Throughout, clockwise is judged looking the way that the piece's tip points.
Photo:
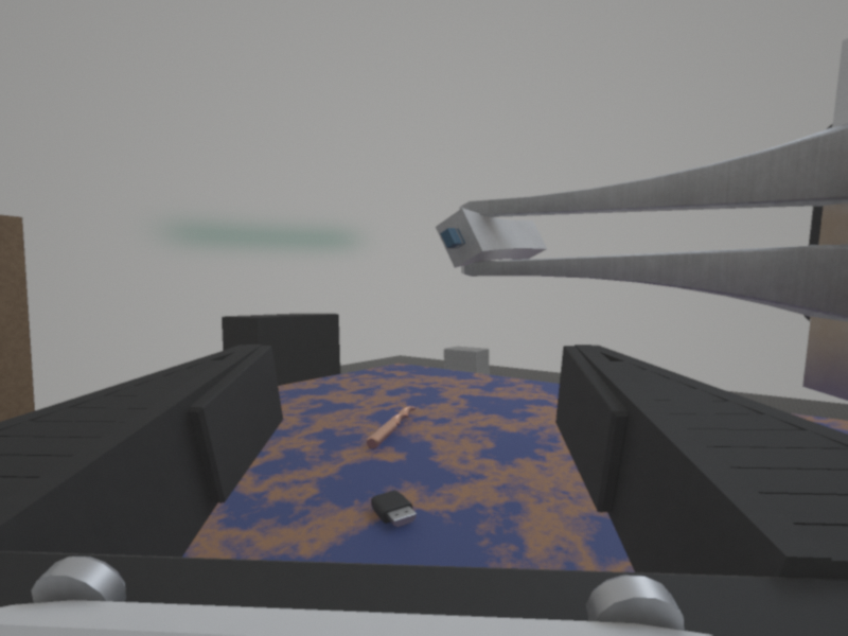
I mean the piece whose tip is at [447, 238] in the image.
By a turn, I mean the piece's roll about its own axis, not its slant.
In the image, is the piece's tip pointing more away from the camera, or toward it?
Toward
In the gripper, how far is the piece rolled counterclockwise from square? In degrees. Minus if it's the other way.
-26
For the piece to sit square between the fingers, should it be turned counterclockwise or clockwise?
Counterclockwise
